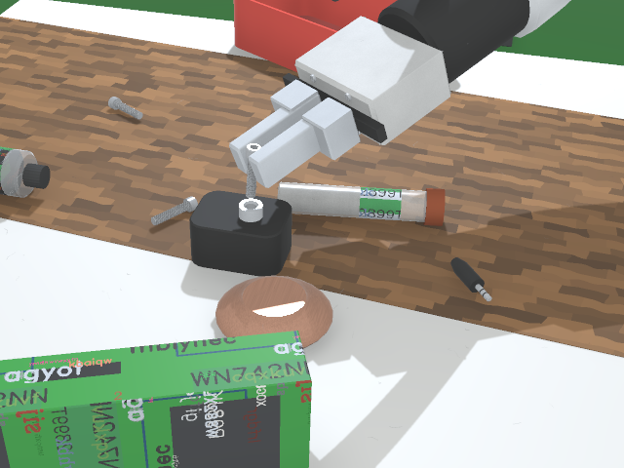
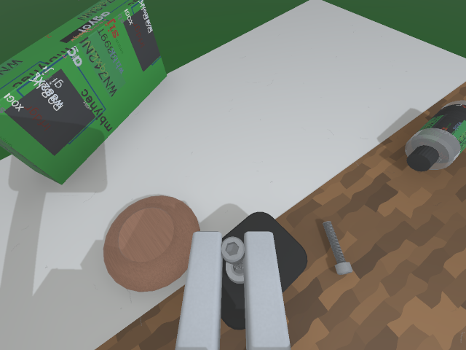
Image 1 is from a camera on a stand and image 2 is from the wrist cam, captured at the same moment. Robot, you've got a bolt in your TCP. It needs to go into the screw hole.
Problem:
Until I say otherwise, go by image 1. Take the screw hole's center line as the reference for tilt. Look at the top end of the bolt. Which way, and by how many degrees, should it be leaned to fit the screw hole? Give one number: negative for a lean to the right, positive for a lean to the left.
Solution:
+4°
